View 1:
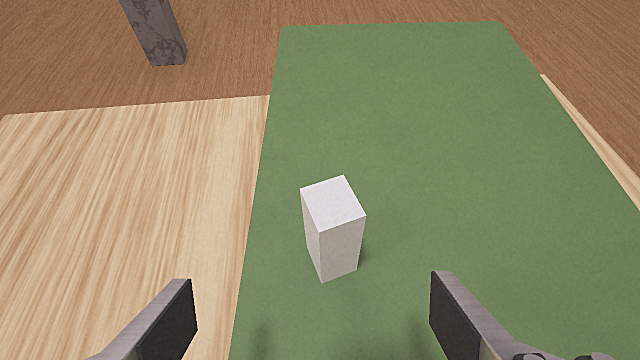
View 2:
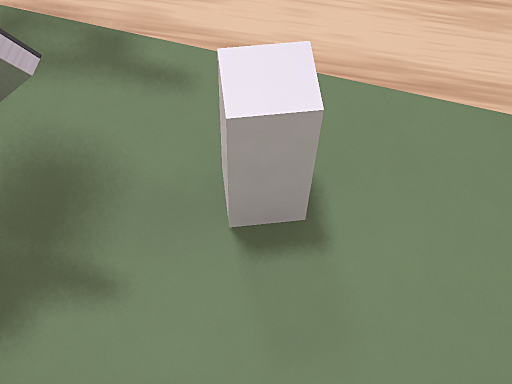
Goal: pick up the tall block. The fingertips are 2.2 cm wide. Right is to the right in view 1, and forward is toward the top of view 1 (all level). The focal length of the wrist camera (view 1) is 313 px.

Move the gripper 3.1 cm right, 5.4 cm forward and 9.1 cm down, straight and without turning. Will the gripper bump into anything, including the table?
No

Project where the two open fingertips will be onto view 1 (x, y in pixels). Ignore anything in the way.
(300, 263) and (424, 259)
